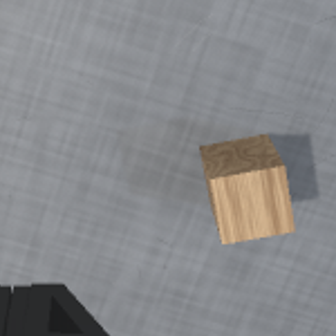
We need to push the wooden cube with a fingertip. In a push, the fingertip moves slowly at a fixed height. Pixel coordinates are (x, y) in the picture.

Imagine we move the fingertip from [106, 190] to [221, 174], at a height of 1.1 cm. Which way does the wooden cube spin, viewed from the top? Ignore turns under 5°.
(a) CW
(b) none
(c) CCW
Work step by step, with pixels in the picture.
In the picture, it goes mostly right.
The center of mass is at [245, 187].
The push's line passes above the center of mass.
Pushing right, above the center of mass, turns it clockwise.
Answer: a
